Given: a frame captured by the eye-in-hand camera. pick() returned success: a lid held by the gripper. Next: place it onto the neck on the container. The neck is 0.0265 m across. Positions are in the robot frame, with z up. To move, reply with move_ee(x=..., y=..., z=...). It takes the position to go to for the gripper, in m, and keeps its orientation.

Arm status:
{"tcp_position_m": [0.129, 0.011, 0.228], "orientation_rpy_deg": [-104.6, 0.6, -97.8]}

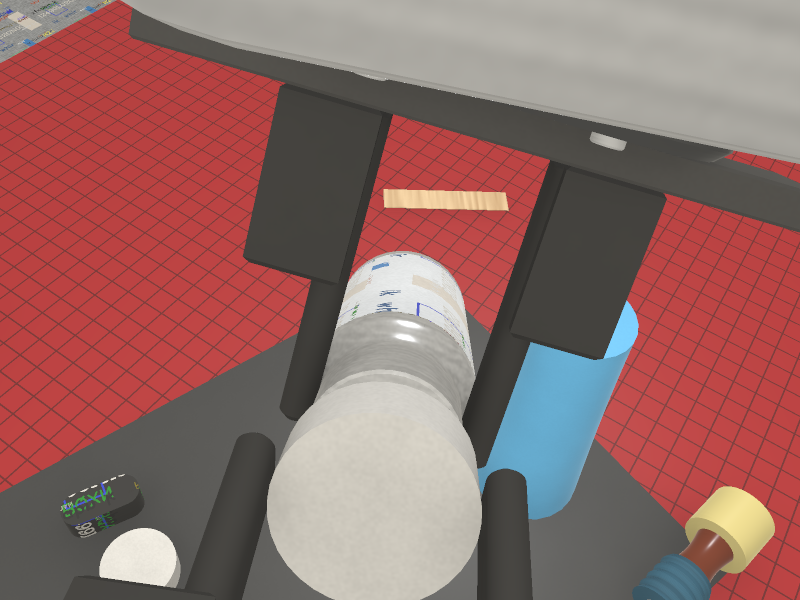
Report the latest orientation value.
[-104.6, 0.6, -97.8]

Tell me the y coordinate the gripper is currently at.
0.011
